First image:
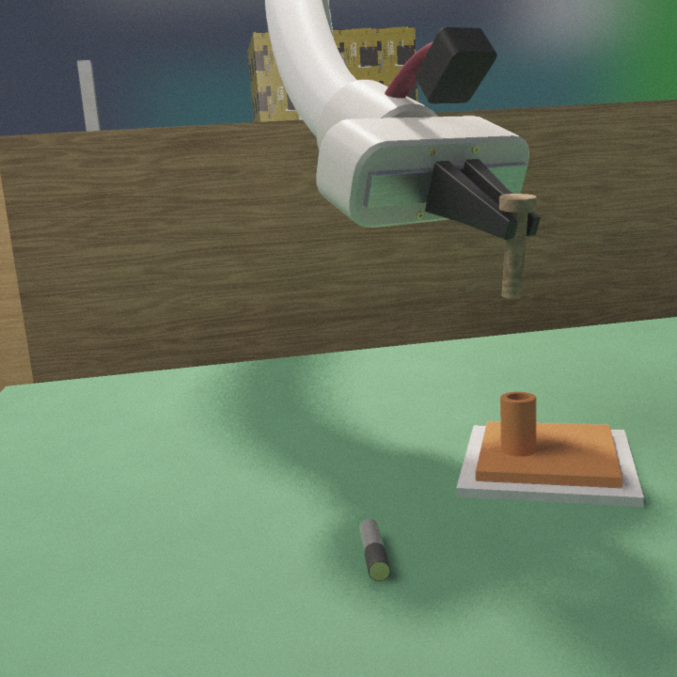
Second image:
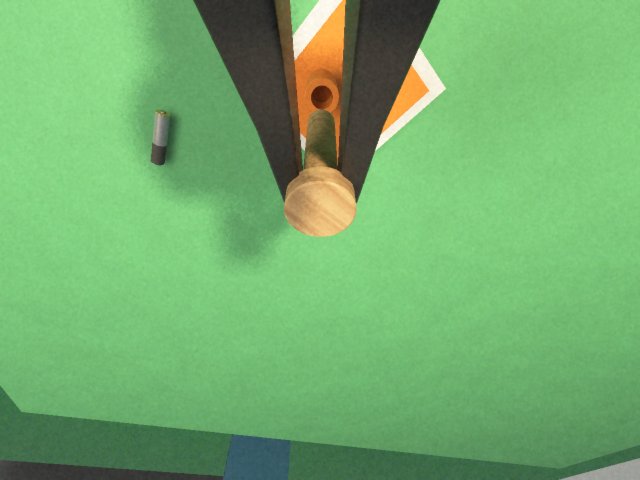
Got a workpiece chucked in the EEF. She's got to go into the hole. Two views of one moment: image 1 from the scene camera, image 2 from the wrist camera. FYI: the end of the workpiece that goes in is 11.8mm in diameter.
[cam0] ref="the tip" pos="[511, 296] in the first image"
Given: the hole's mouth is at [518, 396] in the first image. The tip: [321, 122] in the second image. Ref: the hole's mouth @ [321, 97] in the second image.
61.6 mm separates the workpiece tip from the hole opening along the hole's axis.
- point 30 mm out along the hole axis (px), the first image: [517, 348]
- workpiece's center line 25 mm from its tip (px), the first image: [514, 255]
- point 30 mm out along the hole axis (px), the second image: [322, 111]
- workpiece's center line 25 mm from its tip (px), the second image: [320, 151]
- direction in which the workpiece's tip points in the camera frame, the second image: [0.01, -0.72, 0.69]
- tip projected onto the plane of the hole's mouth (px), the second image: [320, 91]
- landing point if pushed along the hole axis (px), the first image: [513, 395]
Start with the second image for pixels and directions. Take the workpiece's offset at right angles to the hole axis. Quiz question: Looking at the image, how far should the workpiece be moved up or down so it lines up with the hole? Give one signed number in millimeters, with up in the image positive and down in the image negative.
-3.3 mm
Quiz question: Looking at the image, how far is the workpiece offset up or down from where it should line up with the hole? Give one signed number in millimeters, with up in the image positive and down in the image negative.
+3.3 mm
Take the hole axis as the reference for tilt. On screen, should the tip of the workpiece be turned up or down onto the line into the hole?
down
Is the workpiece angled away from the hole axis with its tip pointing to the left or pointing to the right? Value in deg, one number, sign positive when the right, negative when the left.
1
